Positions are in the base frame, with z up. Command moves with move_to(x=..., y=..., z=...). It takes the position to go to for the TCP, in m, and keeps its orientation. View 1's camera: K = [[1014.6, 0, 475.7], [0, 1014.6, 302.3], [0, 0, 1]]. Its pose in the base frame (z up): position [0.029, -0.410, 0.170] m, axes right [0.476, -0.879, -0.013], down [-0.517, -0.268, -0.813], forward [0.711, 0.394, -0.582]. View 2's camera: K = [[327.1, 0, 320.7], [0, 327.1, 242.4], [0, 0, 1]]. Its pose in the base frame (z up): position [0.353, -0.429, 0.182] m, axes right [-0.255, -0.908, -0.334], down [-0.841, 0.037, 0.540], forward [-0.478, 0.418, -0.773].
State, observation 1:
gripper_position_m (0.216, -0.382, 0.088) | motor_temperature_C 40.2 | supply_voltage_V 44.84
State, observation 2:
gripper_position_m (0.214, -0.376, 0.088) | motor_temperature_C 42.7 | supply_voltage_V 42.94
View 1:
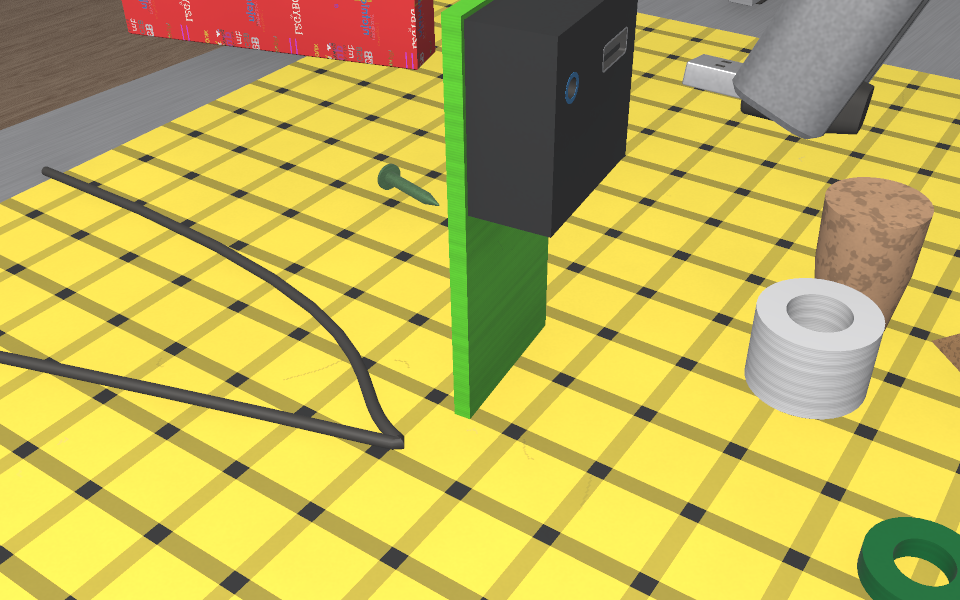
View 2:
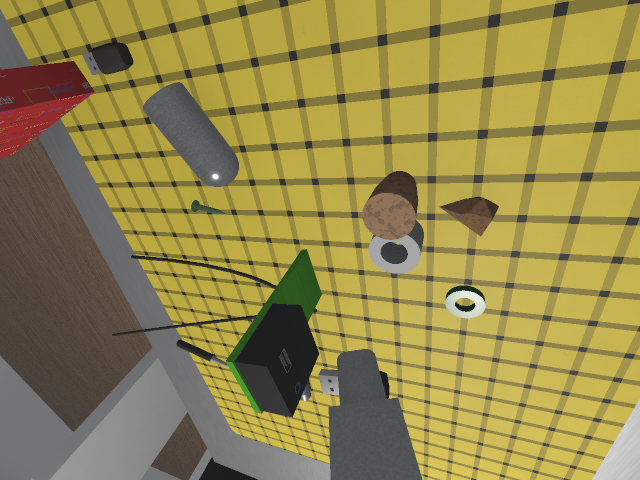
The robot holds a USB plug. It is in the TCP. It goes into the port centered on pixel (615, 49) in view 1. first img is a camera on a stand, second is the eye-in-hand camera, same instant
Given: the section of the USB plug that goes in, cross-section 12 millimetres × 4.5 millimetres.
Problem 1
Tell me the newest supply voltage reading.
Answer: 42.94 V

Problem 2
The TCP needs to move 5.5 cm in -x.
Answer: move_to(x=0.159, y=-0.376, z=0.088)

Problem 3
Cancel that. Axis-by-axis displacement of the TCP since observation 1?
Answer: (-0.002, 0.006, 0.000)
